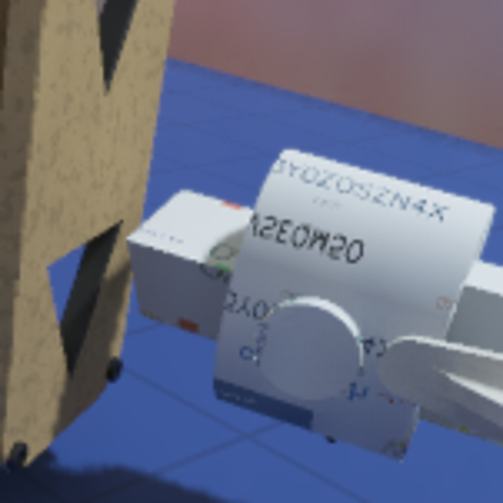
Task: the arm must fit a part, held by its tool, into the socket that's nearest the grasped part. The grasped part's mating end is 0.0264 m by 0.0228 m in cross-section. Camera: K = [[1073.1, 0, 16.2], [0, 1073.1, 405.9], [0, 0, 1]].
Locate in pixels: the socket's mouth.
[81, 290]
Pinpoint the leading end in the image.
[148, 248]
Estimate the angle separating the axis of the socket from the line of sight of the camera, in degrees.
69°
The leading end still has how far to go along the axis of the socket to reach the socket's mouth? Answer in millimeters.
6 mm
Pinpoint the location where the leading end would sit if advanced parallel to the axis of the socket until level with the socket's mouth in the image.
[120, 241]
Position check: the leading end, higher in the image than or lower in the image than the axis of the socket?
Higher
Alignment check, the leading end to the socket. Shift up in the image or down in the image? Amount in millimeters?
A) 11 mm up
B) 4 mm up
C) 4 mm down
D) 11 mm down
D
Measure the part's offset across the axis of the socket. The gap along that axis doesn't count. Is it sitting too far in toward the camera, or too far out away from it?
Too far out away from it
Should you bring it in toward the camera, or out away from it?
In toward the camera
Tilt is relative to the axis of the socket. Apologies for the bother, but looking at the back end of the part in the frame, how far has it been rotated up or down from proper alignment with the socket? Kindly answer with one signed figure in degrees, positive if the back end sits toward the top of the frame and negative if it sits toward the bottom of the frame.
-3°
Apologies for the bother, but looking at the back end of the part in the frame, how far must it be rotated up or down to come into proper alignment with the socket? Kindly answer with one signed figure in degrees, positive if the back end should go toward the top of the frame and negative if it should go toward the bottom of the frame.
+3°
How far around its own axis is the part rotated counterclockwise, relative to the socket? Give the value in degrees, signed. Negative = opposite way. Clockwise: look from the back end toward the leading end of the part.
8
